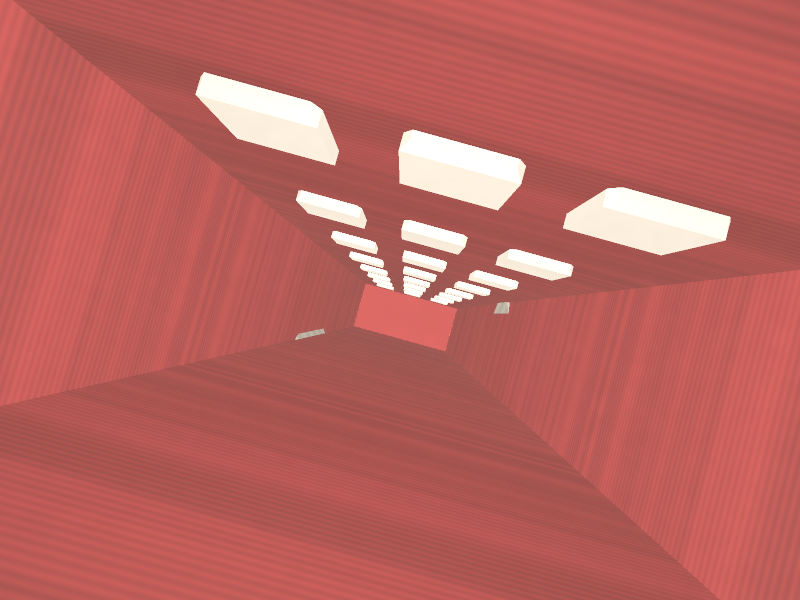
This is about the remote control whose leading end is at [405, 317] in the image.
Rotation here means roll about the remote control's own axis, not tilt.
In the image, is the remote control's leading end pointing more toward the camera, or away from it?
Away
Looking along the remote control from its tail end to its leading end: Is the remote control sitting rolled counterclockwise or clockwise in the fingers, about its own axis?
Clockwise
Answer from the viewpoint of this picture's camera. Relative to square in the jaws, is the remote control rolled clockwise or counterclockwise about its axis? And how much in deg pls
Clockwise, 15°
